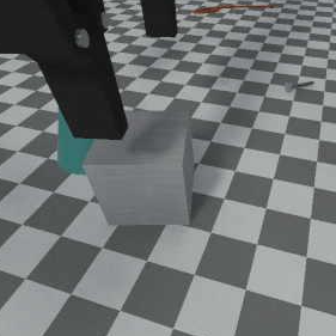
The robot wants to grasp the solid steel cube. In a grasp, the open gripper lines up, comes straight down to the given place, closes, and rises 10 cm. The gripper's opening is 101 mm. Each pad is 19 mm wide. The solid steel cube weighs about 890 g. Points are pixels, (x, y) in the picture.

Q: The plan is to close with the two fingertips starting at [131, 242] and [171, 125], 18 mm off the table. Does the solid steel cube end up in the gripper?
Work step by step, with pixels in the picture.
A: Way in: clear.
The fingers overlap it by 30 mm from their tips.
Width at the pads: 49 mm
Once gripped, the pads press on it head-on.
Weight: about 890 g
Center of mass: [149, 167], 2 mm horizontally from the middle of where it's gripped
The pads can hold that.
Answer: Yes.
